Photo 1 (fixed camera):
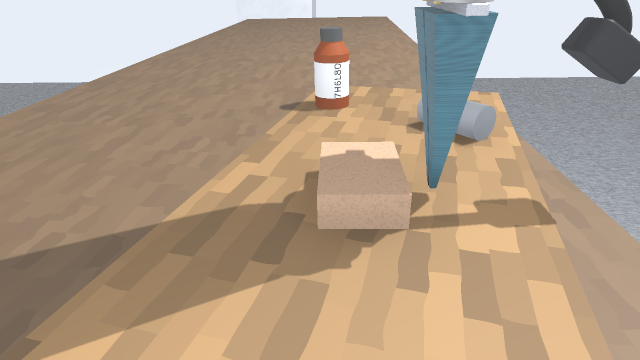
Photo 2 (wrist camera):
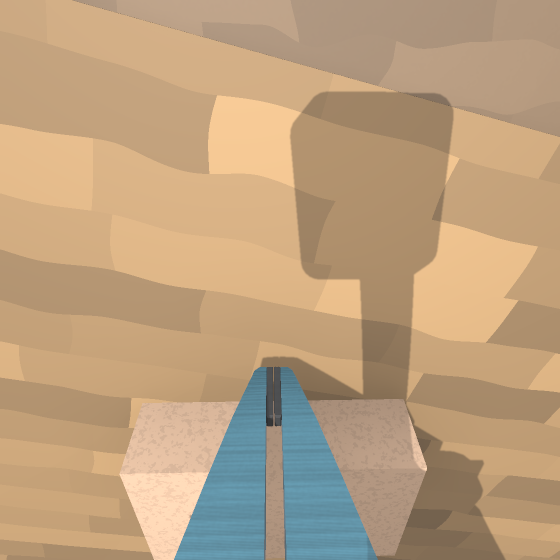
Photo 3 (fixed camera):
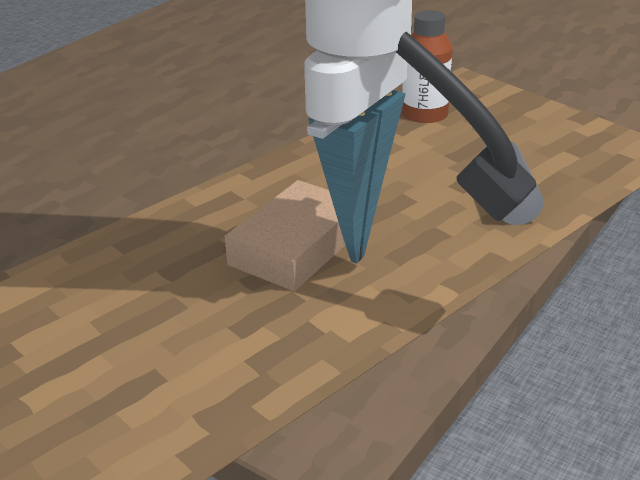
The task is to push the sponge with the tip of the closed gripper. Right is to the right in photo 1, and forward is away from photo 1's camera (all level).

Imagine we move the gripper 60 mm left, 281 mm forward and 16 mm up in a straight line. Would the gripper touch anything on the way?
Yes.
